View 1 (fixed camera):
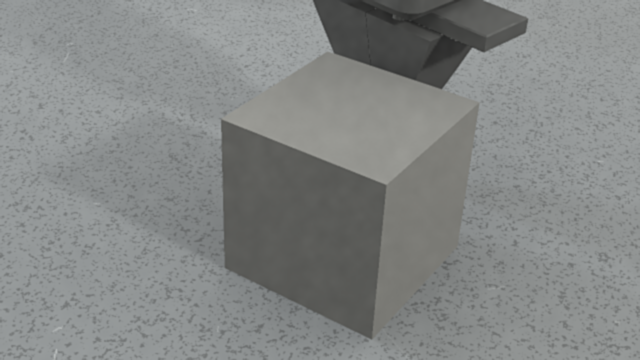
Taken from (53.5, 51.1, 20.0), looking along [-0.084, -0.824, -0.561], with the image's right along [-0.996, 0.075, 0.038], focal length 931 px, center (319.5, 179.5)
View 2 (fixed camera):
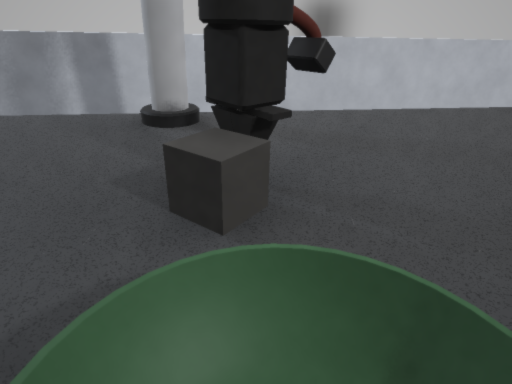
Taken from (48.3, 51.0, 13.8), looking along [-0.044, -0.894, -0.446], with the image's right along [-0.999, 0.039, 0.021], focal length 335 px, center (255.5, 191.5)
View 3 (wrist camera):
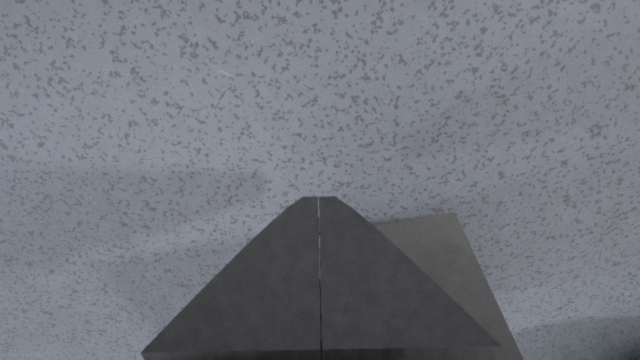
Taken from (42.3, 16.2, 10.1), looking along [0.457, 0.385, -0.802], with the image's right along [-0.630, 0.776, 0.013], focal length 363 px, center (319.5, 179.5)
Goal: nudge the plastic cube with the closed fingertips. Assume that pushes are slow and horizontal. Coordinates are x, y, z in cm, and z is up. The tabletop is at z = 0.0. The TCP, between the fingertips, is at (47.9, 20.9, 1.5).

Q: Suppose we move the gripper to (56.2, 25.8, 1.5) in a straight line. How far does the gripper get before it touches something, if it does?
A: About 0.9 cm
